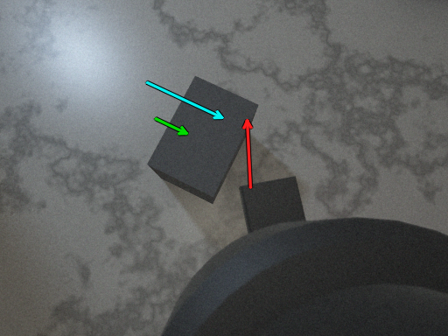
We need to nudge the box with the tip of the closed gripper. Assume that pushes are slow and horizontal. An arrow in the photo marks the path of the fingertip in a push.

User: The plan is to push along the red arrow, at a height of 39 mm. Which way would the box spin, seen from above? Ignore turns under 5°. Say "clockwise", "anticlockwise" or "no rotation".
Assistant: anticlockwise

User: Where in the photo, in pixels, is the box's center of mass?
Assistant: (204, 145)

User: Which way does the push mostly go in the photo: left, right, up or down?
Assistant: up
